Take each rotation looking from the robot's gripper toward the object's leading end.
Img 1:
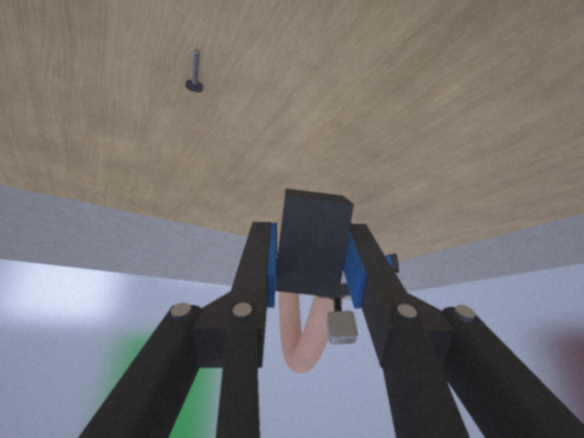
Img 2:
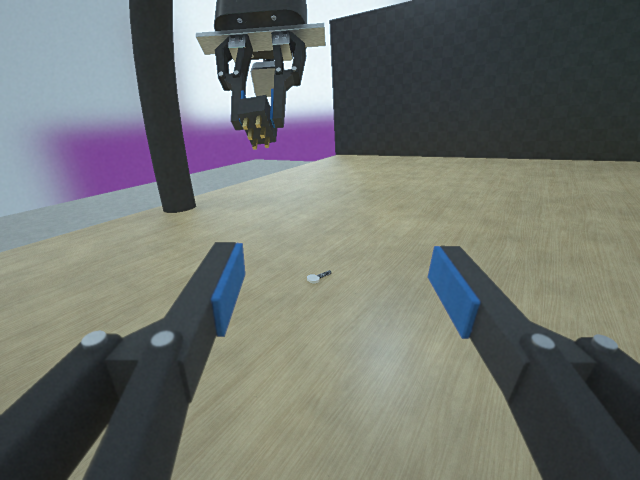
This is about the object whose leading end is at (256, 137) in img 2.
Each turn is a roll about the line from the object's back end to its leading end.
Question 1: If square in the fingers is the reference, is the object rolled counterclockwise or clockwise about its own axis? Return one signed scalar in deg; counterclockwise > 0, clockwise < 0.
-6
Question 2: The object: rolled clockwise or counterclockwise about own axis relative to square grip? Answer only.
Clockwise
